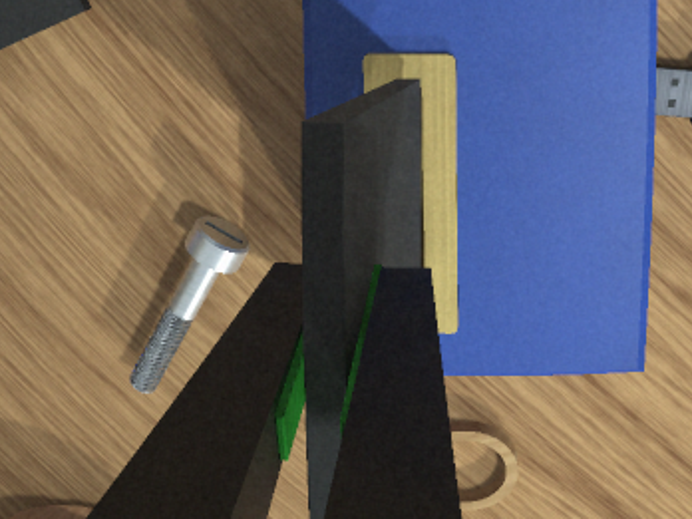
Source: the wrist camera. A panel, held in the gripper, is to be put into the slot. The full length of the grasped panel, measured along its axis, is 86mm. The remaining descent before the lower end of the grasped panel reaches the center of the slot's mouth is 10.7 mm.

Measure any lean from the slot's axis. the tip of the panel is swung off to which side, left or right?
right

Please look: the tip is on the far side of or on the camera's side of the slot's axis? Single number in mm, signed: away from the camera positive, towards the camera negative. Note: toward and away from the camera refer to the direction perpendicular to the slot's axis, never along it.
-3.8

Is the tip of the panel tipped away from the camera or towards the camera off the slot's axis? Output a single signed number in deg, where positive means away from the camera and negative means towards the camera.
10

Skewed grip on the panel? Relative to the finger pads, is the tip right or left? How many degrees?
2° right
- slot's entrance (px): (411, 201)
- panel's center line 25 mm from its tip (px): (392, 227)
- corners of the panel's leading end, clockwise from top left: (397, 78), (421, 78), (420, 319), (396, 318)
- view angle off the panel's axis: 12°
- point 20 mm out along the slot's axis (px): (403, 238)
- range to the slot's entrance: 20.4 cm
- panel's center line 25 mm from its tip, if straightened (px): (397, 252)
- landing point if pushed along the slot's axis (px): (412, 183)
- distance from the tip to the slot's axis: 3.8 mm
